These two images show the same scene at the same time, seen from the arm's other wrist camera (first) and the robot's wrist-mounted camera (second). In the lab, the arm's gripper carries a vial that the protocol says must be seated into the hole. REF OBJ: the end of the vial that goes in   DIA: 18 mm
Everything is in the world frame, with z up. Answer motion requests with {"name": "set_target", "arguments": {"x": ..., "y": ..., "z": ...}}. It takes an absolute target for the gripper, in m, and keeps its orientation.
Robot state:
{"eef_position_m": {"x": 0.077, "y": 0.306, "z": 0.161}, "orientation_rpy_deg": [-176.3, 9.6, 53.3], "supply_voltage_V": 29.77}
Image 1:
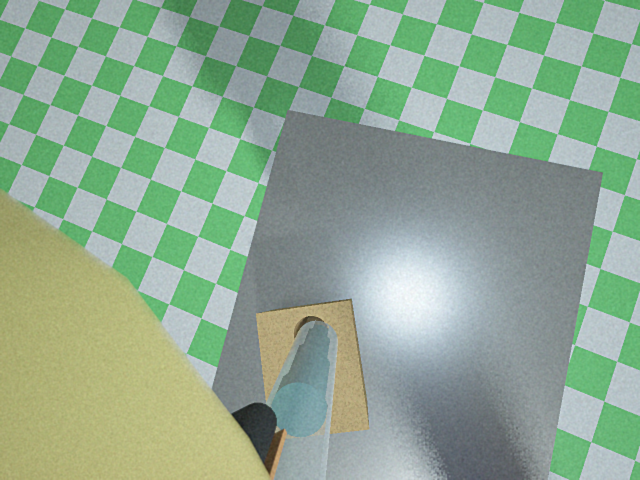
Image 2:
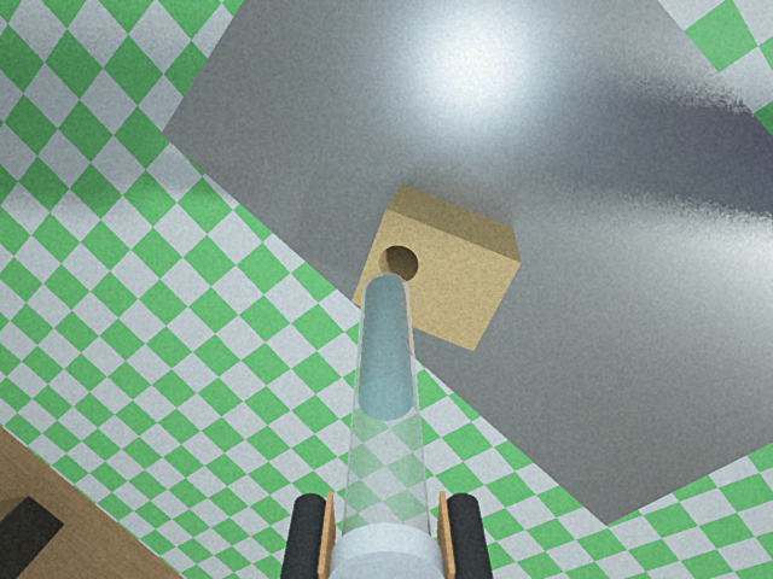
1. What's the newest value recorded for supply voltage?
29.77 V
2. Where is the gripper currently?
{"x": 0.077, "y": 0.306, "z": 0.161}
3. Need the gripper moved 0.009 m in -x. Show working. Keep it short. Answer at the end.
Now at {"x": 0.077, "y": 0.306, "z": 0.161}
Move by {"x": -0.009, "y": 0.000, "z": 0.000}
x: 0.077 - 0.009 = 0.068
y: 0.306 + 0.000 = 0.306
z: 0.161 + 0.000 = 0.161
So: {"name": "set_target", "arguments": {"x": 0.068, "y": 0.306, "z": 0.161}}
